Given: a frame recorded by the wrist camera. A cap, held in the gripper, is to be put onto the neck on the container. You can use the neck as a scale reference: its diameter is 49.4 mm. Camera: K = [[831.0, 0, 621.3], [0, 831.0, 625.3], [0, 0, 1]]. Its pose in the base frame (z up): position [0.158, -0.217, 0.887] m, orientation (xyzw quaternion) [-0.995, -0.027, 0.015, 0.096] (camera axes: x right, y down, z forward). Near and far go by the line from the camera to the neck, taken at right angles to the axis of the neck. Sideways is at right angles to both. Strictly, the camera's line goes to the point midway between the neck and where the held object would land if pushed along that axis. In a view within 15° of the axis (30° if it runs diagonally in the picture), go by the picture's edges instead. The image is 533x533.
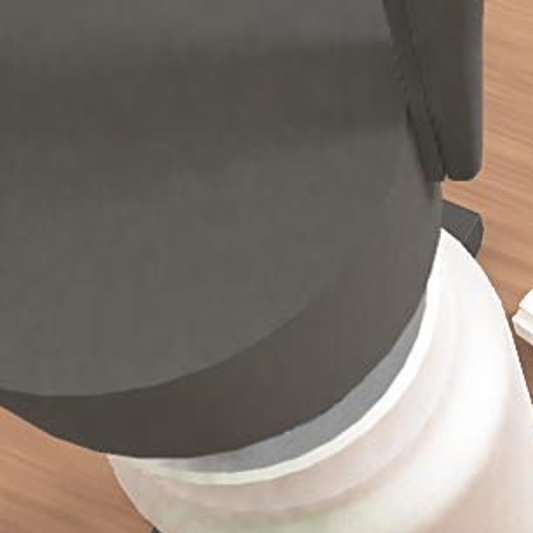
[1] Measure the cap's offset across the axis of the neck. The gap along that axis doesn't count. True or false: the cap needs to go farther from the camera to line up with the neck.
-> False
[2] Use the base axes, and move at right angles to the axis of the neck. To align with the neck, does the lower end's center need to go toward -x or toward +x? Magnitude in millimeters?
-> 0.1 mm -x
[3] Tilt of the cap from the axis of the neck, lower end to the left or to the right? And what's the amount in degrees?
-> 0°
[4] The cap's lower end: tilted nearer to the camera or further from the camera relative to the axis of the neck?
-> Further
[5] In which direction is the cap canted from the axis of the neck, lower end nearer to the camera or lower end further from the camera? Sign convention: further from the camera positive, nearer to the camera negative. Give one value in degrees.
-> 2
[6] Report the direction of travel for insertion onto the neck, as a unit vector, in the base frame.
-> [0.00, 0.00, -1.00]
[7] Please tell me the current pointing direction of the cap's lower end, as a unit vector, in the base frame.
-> [-0.02, 0.02, -1.00]
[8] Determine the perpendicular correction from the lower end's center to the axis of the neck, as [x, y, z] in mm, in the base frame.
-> [-0.1, -1.2, 0.0]
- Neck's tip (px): [236, 290]
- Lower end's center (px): [188, 218]
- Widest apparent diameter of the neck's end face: 392 px
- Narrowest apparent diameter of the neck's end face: 340 px
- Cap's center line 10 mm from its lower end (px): [134, 150]
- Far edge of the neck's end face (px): [132, 161]
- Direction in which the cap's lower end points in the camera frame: [0.00, 0.17, 0.99]
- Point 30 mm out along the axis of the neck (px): [70, 86]
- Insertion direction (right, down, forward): [0.02, 0.19, 0.98]
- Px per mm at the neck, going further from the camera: 7.3
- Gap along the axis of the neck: 11.5 mm
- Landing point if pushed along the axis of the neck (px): [238, 281]
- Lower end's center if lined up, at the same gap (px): [185, 227]
